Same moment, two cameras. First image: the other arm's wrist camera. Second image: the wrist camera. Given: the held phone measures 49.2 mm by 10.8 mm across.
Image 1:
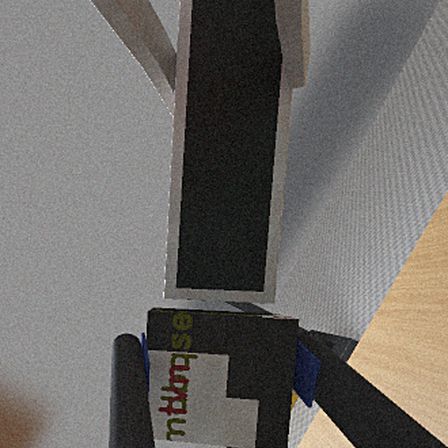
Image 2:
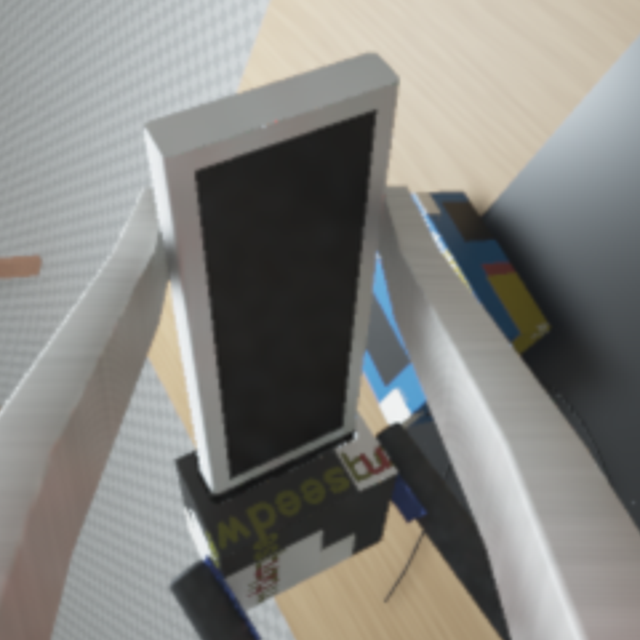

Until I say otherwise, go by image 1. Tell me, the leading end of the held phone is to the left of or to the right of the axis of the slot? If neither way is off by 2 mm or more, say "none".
none

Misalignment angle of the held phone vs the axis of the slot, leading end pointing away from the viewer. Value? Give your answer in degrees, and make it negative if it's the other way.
0

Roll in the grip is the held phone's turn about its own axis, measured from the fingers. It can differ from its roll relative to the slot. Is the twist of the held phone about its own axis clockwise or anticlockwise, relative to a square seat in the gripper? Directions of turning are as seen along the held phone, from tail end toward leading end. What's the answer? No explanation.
Anticlockwise
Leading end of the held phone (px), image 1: [217, 300]
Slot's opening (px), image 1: [216, 311]
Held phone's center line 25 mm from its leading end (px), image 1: [220, 246]
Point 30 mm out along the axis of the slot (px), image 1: [220, 246]
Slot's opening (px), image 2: [279, 454]
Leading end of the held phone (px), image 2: [279, 446]
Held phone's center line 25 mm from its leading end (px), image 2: [279, 405]
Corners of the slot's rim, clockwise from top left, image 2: [197, 472], [340, 407], [358, 437], [213, 505]
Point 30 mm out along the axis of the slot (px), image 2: [279, 405]
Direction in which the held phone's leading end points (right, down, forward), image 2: [0.00, 0.64, 0.77]
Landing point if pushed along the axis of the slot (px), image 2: [279, 454]
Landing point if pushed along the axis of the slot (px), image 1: [216, 311]

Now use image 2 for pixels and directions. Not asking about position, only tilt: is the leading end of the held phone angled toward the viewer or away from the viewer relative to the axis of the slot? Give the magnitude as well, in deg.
0°
